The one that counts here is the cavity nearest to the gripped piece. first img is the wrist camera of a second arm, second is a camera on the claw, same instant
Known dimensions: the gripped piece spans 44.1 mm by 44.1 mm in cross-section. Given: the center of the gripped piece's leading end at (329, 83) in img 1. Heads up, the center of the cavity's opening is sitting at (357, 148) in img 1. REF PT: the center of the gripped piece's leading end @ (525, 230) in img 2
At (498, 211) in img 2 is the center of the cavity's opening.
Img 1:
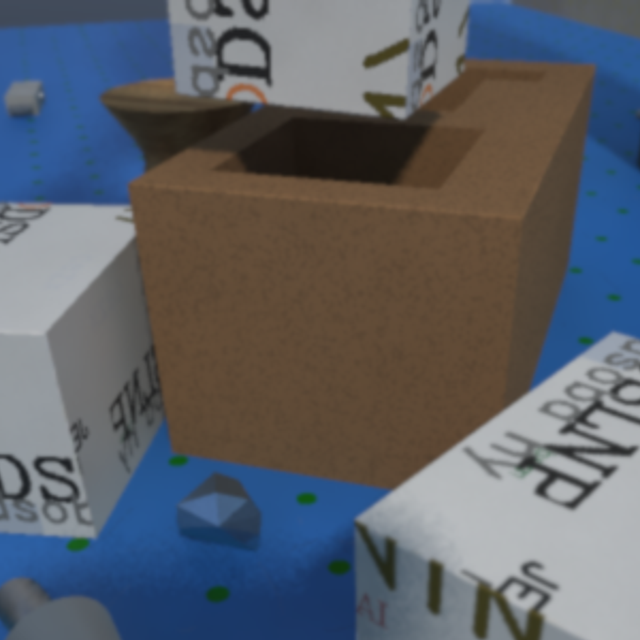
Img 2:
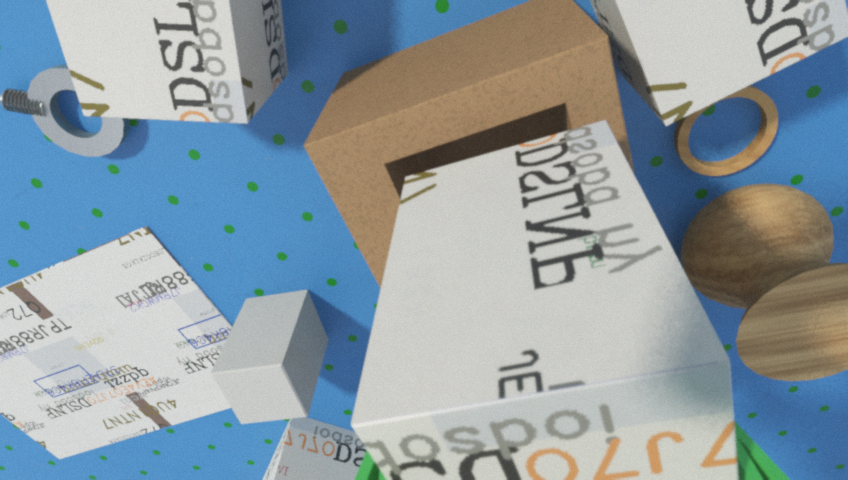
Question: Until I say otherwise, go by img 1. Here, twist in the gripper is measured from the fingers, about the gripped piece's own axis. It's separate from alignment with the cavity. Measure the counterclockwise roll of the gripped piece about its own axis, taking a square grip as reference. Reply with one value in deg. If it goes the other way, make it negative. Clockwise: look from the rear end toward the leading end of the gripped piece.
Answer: 17
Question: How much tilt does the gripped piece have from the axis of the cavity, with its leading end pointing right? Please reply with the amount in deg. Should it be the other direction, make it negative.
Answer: -2
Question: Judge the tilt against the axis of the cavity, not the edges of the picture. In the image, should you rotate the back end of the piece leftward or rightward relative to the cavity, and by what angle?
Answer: Leftward, 2°
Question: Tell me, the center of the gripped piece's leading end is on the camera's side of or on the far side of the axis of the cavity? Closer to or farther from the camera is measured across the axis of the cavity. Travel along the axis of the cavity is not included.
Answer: Far side
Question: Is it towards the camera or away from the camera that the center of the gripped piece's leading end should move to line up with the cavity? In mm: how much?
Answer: 2 mm towards
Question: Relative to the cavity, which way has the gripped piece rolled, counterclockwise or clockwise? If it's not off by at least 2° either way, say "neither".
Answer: neither
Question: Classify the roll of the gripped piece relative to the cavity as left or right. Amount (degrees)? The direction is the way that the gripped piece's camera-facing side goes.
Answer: 1° left
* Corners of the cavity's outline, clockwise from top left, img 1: (209, 170), (293, 117), (485, 129), (439, 189)
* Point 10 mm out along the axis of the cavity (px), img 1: (356, 95)
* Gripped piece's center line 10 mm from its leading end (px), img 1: (329, 25)
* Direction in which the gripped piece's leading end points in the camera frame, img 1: [-0.03, 0.79, 0.61]
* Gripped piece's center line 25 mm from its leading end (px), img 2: (535, 300)
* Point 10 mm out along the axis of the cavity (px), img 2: (501, 232)
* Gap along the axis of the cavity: 12 mm
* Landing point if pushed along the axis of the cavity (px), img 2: (520, 205)
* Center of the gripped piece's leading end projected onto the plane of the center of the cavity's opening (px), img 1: (331, 146)
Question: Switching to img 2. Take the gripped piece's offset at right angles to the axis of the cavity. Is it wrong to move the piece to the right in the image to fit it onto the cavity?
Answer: Yes
